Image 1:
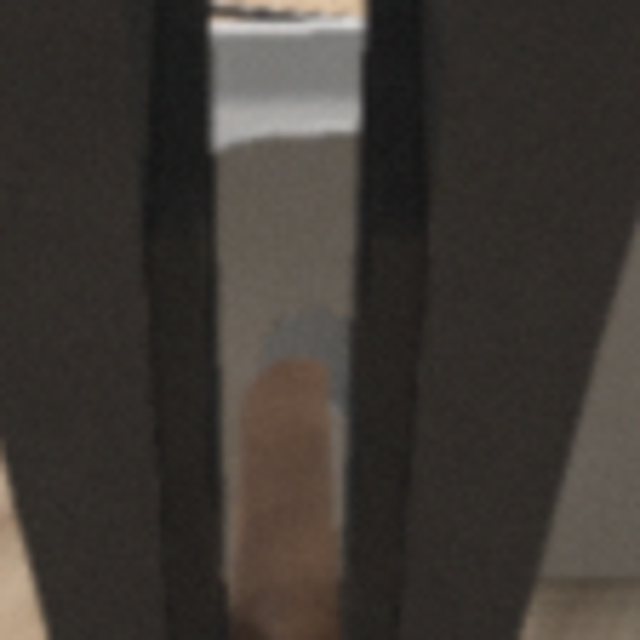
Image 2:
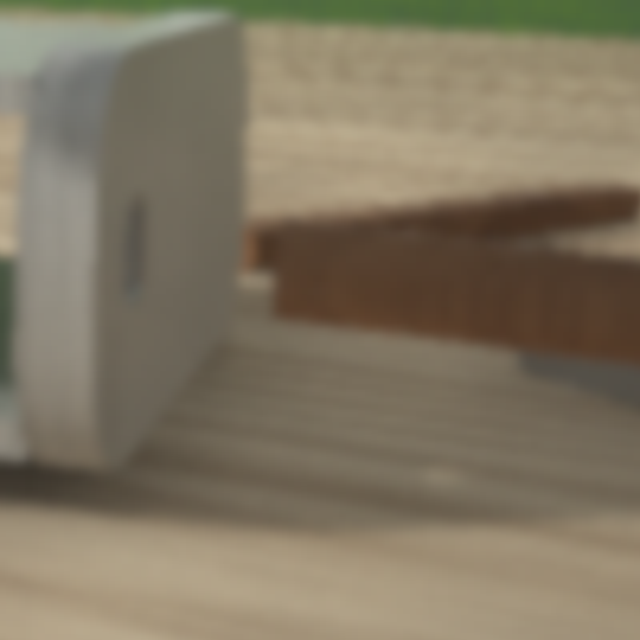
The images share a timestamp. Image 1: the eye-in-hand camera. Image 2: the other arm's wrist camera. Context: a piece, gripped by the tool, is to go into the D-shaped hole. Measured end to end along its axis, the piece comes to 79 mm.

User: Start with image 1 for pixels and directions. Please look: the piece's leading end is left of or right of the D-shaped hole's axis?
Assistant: Left
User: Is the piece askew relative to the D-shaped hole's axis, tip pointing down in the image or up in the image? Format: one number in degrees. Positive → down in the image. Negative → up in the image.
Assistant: -3
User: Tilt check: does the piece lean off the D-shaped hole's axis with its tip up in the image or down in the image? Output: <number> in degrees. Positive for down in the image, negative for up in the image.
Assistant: -3
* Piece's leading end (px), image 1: (295, 412)
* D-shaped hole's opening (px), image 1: (315, 366)
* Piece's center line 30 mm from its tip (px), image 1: (296, 561)
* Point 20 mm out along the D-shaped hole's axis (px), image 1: (315, 434)
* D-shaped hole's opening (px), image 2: (136, 249)
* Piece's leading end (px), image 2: (280, 268)
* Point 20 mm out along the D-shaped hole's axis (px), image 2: (386, 266)
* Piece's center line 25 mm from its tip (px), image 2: (611, 308)
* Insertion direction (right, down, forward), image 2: [-0.97, -0.04, 0.25]
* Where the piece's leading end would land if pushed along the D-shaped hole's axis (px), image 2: (131, 258)
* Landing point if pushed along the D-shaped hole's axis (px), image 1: (297, 373)
